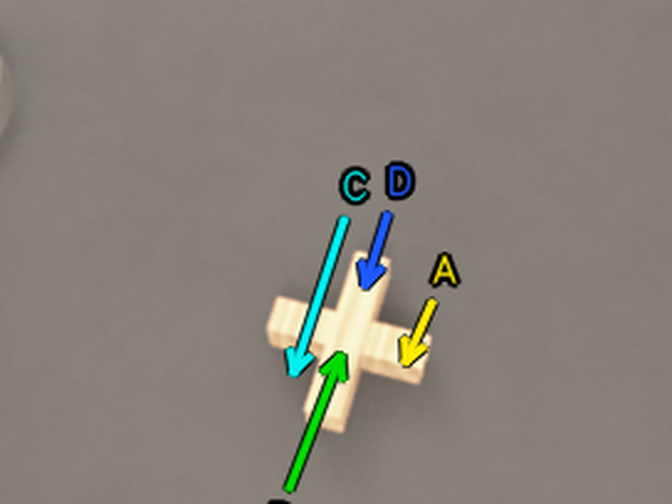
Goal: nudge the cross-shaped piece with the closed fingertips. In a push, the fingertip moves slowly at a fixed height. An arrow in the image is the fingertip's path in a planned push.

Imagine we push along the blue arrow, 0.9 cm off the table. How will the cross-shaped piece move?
It slides along with almost no turn.
